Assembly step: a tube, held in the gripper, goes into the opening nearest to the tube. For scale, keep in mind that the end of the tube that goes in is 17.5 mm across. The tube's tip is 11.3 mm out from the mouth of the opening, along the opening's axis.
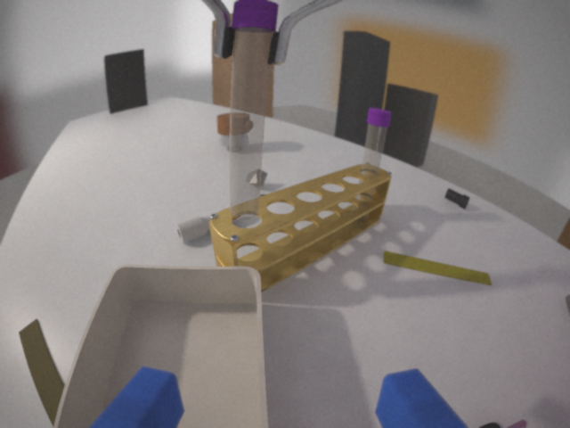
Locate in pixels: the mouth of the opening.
x=246, y=219

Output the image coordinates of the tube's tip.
x=244, y=212

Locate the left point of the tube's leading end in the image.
x=231, y=212

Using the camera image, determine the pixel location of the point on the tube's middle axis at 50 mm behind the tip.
x=246, y=130

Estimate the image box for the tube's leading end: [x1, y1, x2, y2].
[231, 205, 257, 219]

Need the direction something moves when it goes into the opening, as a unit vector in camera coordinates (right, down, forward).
[-0.04, 0.84, 0.55]

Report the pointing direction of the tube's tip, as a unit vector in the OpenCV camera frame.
[-0.09, 0.83, 0.55]

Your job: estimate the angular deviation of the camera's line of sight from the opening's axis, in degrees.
56°

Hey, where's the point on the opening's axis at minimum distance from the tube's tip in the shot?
x=246, y=204

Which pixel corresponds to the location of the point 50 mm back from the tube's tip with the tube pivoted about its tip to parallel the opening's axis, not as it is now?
x=241, y=130

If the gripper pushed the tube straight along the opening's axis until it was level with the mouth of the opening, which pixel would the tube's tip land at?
x=245, y=227

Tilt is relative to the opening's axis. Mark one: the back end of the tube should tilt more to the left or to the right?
left

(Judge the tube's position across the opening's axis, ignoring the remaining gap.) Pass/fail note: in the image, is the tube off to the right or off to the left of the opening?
Off to the left

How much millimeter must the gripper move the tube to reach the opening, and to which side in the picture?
1 mm to the right

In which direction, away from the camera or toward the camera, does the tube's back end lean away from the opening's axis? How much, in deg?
Toward, 1°

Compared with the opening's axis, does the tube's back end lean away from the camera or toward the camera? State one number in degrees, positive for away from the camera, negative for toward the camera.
-1

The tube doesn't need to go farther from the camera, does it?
Yes, it does.
